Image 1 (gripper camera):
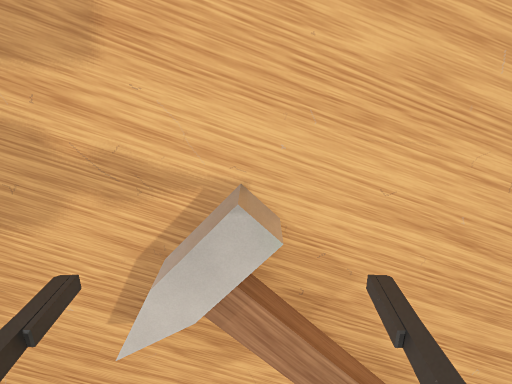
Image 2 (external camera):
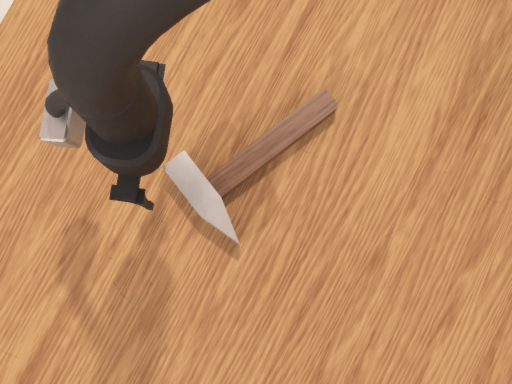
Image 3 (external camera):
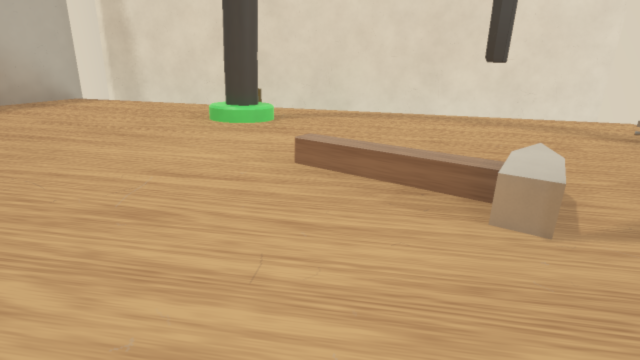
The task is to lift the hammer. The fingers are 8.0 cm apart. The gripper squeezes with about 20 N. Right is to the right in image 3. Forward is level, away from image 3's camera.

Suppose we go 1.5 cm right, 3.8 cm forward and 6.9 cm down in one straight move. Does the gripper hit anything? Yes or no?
No
